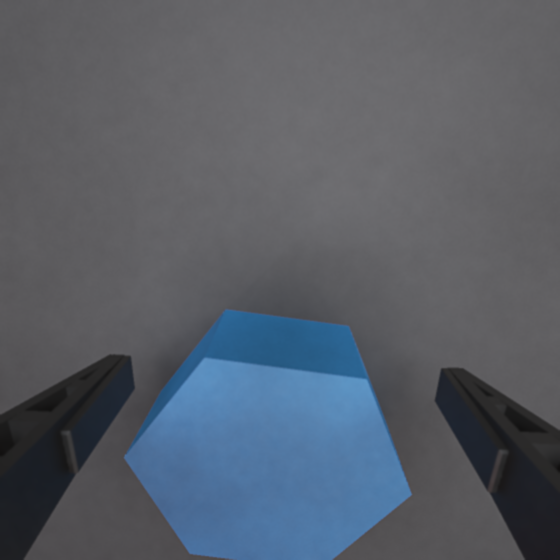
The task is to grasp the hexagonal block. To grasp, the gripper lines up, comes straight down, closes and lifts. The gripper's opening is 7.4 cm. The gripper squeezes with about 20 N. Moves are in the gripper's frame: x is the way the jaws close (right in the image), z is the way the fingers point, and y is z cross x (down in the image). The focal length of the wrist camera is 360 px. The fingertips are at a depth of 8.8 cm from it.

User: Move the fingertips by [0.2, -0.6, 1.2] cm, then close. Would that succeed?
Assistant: No.

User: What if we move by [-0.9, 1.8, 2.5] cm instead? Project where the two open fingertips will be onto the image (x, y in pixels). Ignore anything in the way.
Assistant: [145, 375] and [371, 384]
